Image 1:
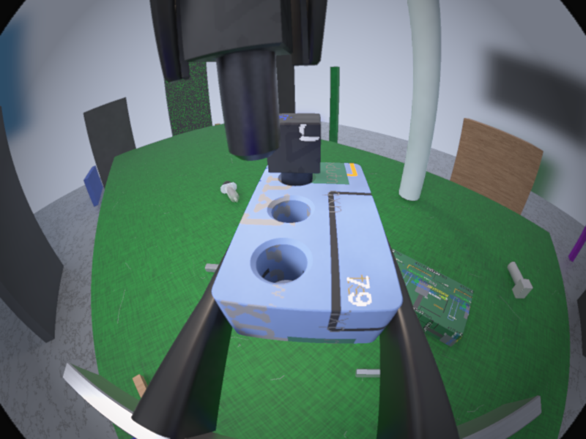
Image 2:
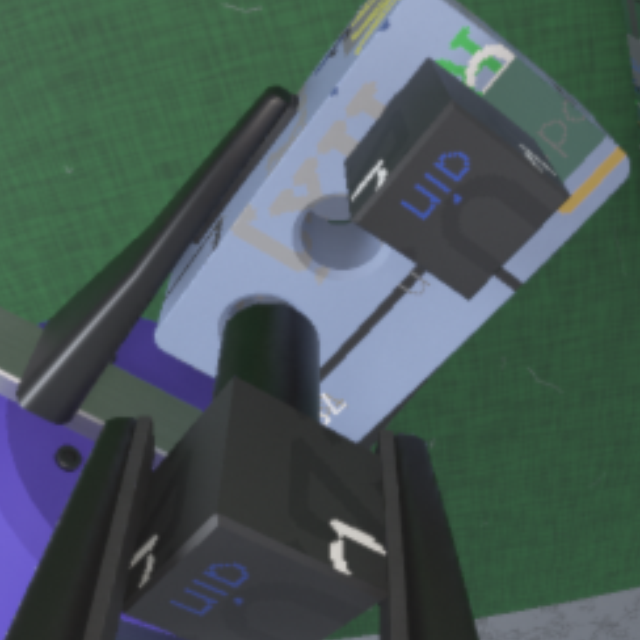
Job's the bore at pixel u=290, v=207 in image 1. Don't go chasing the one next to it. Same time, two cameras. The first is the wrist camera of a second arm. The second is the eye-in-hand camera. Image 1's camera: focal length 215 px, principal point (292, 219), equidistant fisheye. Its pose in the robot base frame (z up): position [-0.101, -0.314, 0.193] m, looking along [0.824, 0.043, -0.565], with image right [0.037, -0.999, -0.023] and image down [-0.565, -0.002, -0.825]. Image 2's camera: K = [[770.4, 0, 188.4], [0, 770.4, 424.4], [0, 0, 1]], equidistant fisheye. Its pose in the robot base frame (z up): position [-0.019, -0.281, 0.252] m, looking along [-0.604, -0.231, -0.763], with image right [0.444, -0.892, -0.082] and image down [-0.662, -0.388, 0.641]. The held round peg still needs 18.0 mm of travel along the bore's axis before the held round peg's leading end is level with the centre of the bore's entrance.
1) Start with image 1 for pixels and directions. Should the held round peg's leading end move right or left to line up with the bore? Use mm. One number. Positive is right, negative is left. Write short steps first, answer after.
Tip at (255, 154), bore at (290, 207)
Gap along the axis ≈ 18.0 mm
Pushed straight in, it lands at (265, 222)
Its miss has a component of 27.1 px left
Scale that way ≈ 3.86 px/mm
Offset = 27.1 / 3.86 = 7.0 mm
Final answer: 7.0
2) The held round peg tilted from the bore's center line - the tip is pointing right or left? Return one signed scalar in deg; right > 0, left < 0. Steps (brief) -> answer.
Tip at (255, 154)
30 mm back along its center line: (242, 7)
If it were straight, that would be at (242, 7)
The difference has a component of 0.0 px left
At about 5.72 px/mm, that's 0.0 / 5.72 = 0.0 mm
Its tail end leans asin(0.0 / 30) = 0° that way
Final answer: 0
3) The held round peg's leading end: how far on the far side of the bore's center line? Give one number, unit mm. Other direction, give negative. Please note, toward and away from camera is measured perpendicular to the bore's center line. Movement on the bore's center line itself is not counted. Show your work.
Image 1: tip at (255, 154), bore at (290, 207)
Image 2: tip at (270, 333), bore at (342, 238)
Let g be the gap along the axis, d the offset away from image 1's camera, and s the offset to the right in image 1
s ≈ -7.0 mm
In image 1 it looks 11.5 mm out along the axis: 0.82 g + 0.57 d + 0.04 s = 11.5
In image 2 it looks 9.9 mm out along the axis: 0.49 g - 0.77 d + 0.41 s = 9.9
Solving: g = 18.0 mm, d = -5.2 mm
Final answer: -5.2
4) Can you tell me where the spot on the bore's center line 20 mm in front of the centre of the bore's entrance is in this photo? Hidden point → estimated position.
(287, 135)
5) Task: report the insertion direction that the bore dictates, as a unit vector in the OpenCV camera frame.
[0.04, 0.78, 0.62]
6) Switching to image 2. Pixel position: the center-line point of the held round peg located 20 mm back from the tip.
(261, 464)
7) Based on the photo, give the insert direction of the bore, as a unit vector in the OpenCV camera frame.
[0.12, -0.68, 0.72]
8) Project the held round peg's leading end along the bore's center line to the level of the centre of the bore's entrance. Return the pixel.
(276, 251)
